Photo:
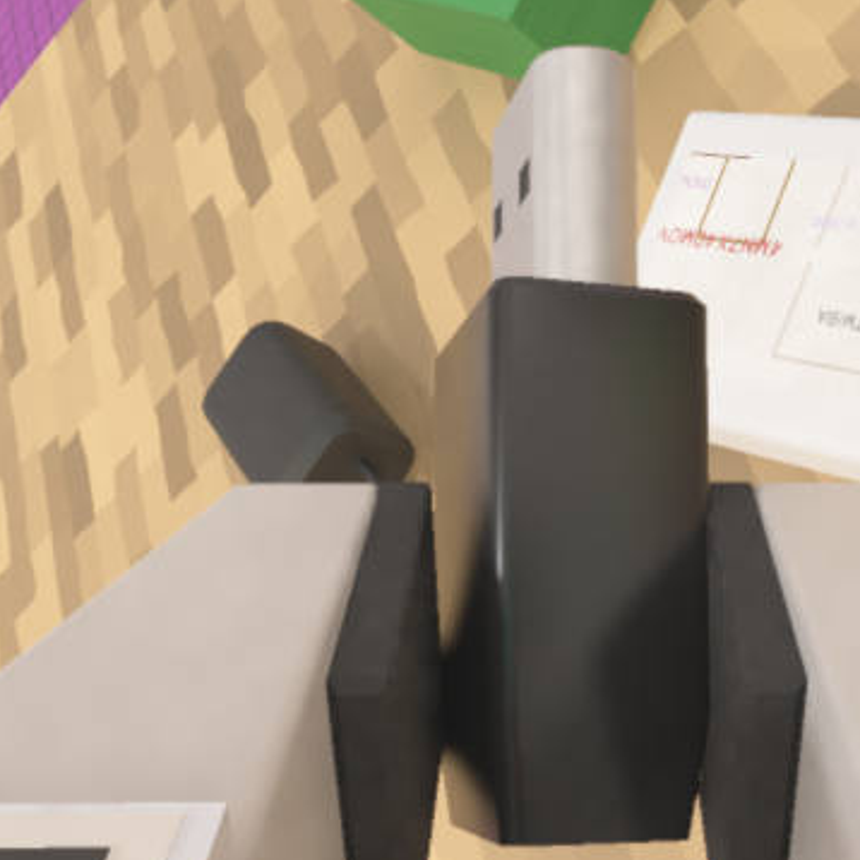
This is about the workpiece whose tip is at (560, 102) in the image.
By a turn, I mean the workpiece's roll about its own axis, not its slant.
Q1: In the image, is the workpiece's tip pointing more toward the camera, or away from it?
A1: away
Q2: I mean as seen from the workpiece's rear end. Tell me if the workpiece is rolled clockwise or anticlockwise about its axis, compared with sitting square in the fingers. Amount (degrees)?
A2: clockwise, 16°
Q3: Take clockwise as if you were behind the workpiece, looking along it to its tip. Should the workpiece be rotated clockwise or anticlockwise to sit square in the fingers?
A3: anticlockwise
